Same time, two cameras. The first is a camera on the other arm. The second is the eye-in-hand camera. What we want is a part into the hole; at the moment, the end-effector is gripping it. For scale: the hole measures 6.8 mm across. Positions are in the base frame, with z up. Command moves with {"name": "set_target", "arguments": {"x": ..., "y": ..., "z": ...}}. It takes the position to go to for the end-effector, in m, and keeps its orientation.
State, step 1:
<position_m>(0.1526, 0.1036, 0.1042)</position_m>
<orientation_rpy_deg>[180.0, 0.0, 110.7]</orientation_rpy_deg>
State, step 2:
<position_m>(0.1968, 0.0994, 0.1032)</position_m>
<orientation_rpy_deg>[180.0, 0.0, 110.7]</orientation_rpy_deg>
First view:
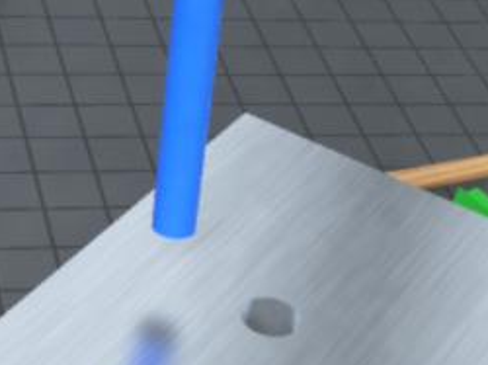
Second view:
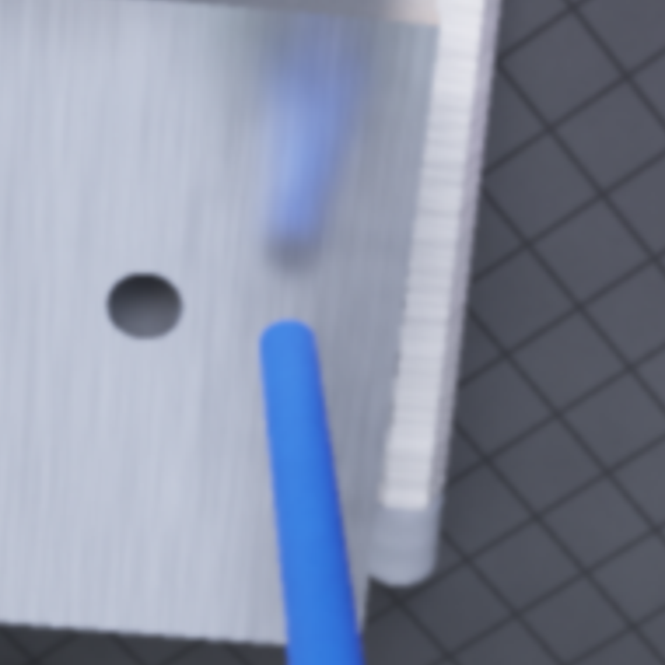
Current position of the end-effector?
(0.1968, 0.0994, 0.1032)

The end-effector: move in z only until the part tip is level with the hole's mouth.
{"name": "set_target", "arguments": {"x": 0.1968, "y": 0.0994, "z": 0.0958}}

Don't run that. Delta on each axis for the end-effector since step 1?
(0.0442, -0.0042, -0.0010)

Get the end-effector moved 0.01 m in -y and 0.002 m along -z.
{"name": "set_target", "arguments": {"x": 0.1968, "y": 0.0894, "z": 0.1012}}
